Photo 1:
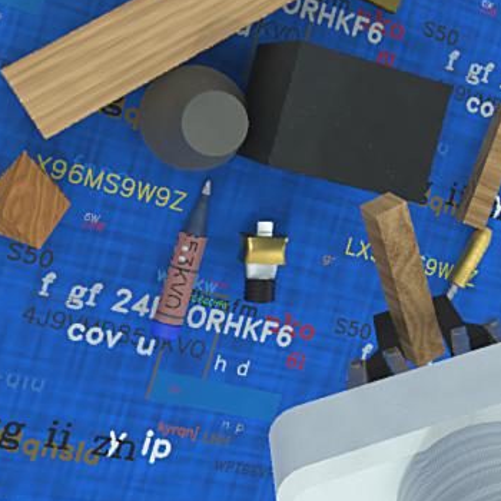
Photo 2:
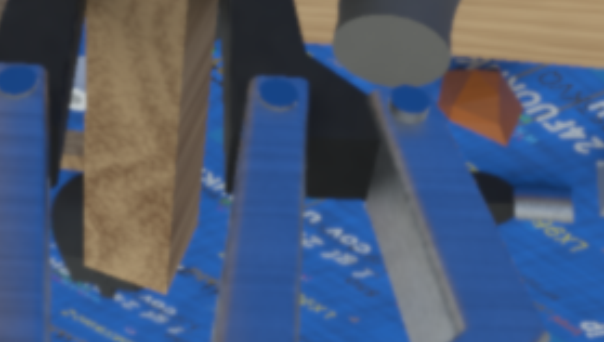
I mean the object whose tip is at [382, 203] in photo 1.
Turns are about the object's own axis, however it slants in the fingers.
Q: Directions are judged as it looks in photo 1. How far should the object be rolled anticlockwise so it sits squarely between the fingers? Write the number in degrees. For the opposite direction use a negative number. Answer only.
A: -20
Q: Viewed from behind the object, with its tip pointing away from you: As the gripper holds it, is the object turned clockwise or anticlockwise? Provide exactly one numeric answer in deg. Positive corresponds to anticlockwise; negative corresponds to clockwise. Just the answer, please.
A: -20
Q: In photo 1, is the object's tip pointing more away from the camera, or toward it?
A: Toward
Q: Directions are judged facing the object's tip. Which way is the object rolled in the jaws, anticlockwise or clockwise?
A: Anticlockwise
